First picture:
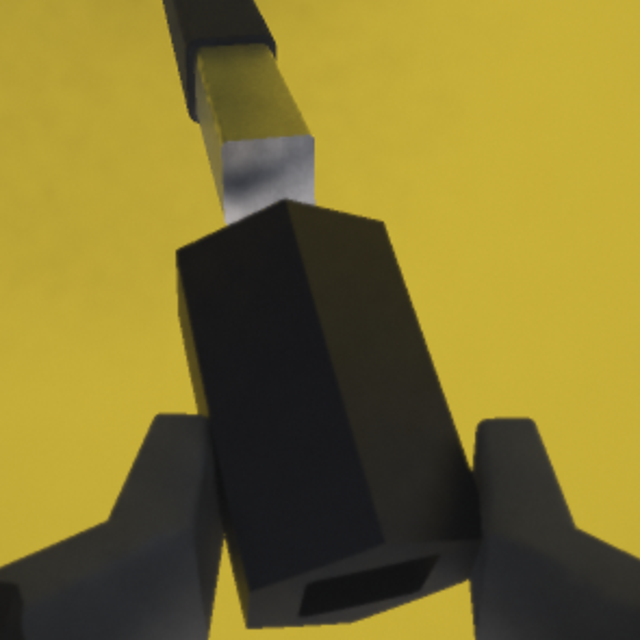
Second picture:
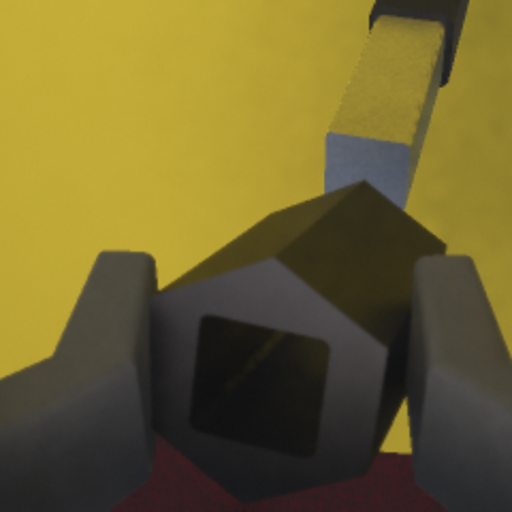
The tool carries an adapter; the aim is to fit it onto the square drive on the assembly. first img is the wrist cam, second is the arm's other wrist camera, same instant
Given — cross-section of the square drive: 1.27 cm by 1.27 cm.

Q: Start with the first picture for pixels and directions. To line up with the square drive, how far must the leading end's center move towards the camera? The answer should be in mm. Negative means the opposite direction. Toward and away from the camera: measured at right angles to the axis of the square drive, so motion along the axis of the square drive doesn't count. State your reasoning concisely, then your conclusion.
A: The first picture: leading end at [277, 268], square drive at [269, 180]
The second picture: leading end at [351, 278], square drive at [366, 172]
Let g be the gap along the axis, d the offset away from the first picture's camera, and s the offset to the right in the first picture
s ≈ -2.7 mm
In the first picture it looks 9.9 mm out along the axis: 0.47 g + 0.88 d + 0.02 s = 9.9
In the second picture it looks 13.9 mm out along the axis: 0.61 g - 0.69 d + 0.38 s = 13.9
Solving: g = 23.2 mm, d = -1.1 mm
So: -1.1
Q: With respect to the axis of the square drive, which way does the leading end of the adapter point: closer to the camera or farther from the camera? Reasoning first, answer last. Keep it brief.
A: If it were straight, the adapter would be seen about 33° from end-on
It's seen about 57° from end-on
Its tail end leans 57 - 33 = 24° farther from the camera, so its leading end points closer to the camera
So: closer
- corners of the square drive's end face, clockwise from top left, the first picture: [221, 142], [314, 134], [315, 217], [224, 225]
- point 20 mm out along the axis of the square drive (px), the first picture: [296, 254]
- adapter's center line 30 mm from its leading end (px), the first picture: [342, 505]
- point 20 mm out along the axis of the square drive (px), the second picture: [335, 257]
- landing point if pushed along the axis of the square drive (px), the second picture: [385, 176]
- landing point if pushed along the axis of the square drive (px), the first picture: [248, 181]
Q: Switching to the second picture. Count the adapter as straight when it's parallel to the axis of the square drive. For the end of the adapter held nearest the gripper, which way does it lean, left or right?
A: left
